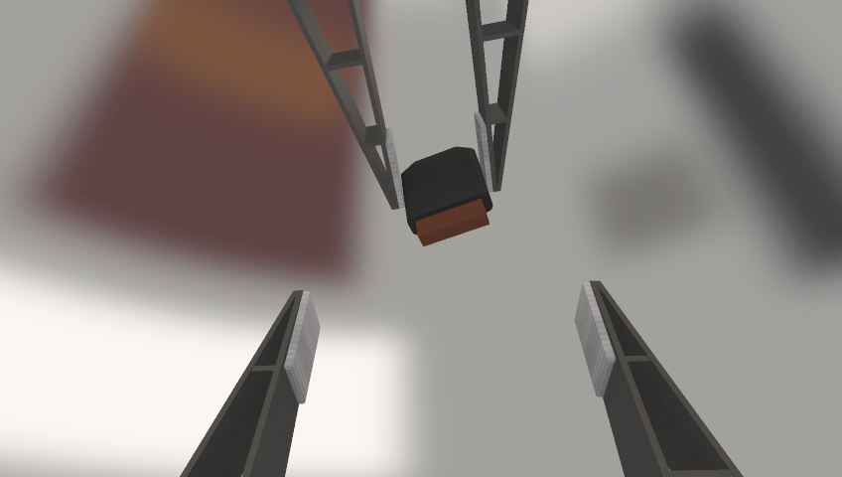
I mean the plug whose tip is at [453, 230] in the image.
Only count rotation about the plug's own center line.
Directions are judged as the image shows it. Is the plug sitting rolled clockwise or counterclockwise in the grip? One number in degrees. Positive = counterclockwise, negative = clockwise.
11

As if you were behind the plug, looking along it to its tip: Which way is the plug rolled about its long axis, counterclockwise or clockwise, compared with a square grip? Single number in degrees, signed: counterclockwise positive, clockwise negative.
-11

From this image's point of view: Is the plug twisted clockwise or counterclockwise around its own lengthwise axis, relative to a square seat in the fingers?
Counterclockwise

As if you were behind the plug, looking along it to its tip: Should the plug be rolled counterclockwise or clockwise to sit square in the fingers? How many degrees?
Counterclockwise, 11°
